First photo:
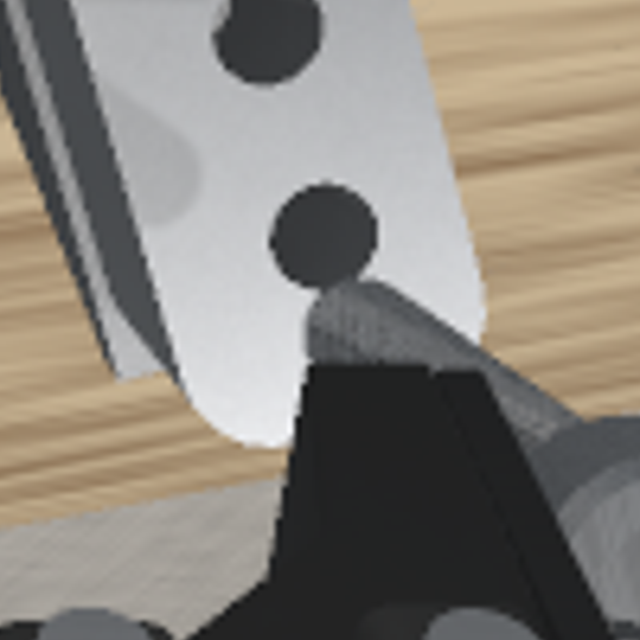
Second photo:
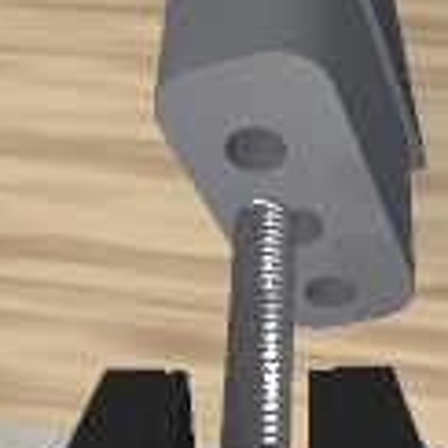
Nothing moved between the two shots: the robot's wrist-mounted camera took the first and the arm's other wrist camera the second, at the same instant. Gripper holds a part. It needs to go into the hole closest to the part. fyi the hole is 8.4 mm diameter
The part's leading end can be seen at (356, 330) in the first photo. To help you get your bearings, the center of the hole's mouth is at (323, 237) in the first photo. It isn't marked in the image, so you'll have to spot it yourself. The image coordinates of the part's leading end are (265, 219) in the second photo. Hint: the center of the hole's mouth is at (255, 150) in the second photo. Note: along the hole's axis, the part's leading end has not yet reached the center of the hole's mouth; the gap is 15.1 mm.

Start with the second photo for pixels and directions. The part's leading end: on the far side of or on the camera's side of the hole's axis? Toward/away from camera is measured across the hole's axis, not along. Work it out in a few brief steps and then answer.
The second photo: leading end at (265, 219), hole at (255, 150)
The first photo: leading end at (356, 330), hole at (323, 237)
Let g be the gap along the axis, d the offset away from the second photo's camera, and s the offset to the right in the second photo
s ≈ 1.7 mm
In the second photo it looks 8.3 mm out along the axis: 0.72 g + 0.69 d - 0.01 s = 8.3
In the first photo it looks 4.0 mm across the axis (down is positive): -0.87 d + 0.49 s = 4.0
Solving: g = 15.0 mm, d = -3.6 mm
=> camera's side
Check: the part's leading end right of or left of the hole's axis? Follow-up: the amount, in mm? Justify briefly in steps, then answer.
Leading end at (265, 219), hole at (255, 150)
Gap along the axis ≈ 15.1 mm
Pushed straight in, it lands at (269, 131)
Its miss has a component of 12.8 px right
Scale that way ≈ 7.44 px/mm
Offset = 12.8 / 7.44 = 1.7 mm
=> right, 1.7 mm
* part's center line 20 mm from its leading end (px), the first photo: (460, 413)
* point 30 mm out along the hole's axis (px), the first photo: (466, 335)
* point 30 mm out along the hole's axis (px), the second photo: (246, 333)
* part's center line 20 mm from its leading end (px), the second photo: (259, 352)
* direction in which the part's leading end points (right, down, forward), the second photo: [0.01, -0.85, 0.53]
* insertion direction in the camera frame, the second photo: [0.01, -0.85, 0.53]
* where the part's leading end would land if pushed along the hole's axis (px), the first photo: (295, 281)
